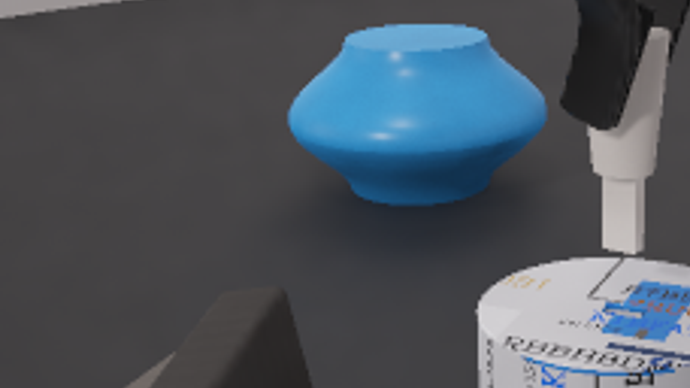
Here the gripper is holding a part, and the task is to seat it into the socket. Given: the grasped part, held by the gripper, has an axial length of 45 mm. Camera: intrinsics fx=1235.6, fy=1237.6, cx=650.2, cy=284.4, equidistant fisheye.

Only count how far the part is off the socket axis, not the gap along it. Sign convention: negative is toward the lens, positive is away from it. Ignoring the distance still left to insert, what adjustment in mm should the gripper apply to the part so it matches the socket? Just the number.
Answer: -3.9
